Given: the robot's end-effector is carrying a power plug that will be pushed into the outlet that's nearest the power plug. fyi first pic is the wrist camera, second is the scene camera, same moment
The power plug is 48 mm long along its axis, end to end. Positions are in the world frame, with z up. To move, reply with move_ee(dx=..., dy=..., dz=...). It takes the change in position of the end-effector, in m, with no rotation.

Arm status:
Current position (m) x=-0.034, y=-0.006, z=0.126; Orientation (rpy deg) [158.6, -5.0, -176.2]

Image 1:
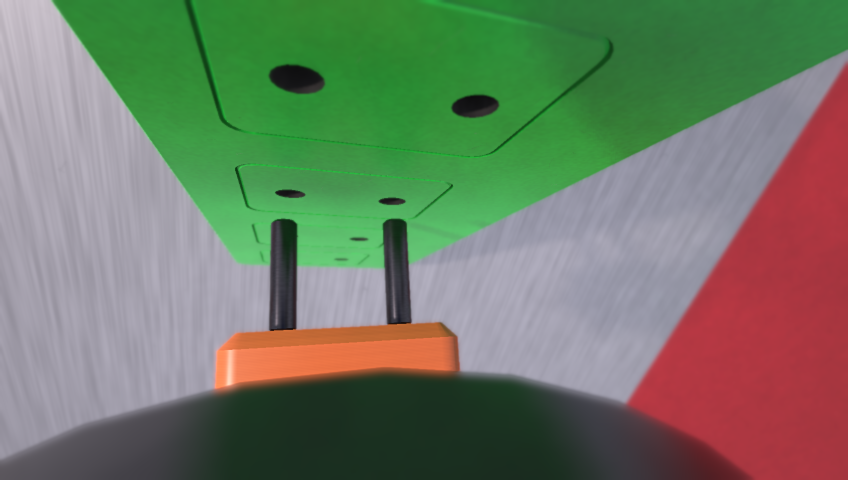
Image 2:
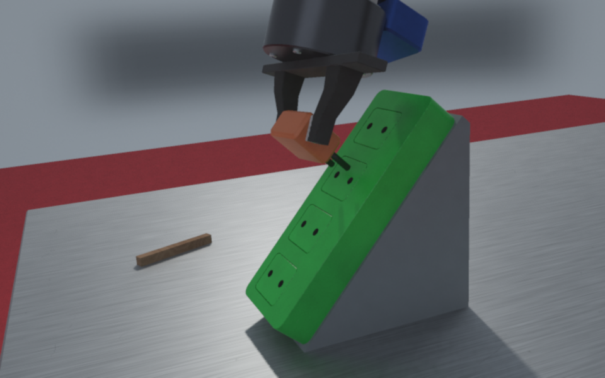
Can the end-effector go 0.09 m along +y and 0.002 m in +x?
move_ee(dx=0.002, dy=0.090, dz=0.000)

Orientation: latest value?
[158.6, -5.0, -176.2]
